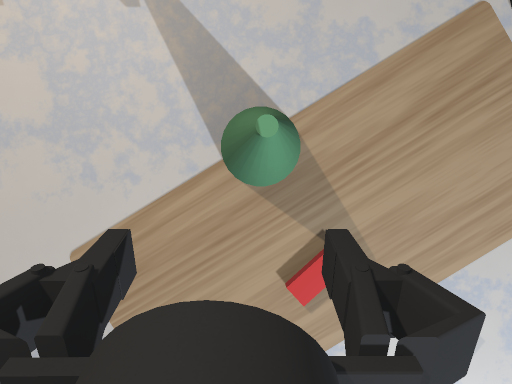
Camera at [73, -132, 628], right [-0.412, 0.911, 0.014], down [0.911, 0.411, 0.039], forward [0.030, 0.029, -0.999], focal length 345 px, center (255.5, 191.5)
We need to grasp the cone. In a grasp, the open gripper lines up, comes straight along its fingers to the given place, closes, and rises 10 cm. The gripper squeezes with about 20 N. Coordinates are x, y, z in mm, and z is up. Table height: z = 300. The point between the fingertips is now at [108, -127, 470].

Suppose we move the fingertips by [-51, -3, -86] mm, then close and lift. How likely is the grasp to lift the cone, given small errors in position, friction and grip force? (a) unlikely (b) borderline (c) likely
b

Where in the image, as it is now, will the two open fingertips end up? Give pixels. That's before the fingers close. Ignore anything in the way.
[200, 158] and [324, 159]
